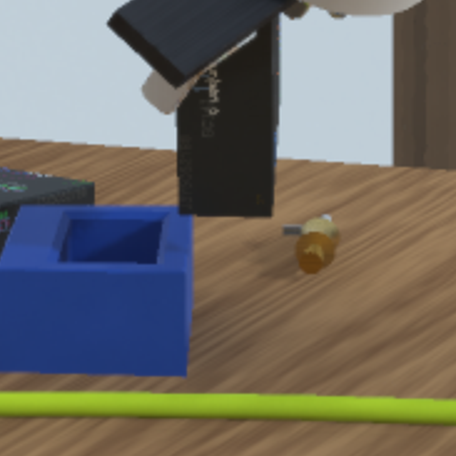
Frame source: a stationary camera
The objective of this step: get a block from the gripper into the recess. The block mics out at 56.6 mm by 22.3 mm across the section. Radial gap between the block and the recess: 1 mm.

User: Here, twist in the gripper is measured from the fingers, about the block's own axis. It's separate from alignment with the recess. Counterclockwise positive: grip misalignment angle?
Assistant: +31°
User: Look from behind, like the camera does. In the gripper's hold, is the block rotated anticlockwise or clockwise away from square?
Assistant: It's rotated anticlockwise by 31 degrees.
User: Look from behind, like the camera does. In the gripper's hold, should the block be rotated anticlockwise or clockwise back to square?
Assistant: It should be rotated clockwise by 31 degrees.
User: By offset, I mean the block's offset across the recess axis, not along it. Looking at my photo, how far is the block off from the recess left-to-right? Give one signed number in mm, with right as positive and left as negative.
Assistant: +29.9 mm
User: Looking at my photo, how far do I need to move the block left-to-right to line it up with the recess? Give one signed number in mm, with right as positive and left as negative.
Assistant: -29.9 mm
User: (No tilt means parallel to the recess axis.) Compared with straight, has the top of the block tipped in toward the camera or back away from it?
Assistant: It has tipped 21 degrees in toward the camera.
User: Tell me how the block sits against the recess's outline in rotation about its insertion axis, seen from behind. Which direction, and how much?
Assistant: Clockwise, 2 degrees
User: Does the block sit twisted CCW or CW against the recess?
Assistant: It sits twisted 2° CW.
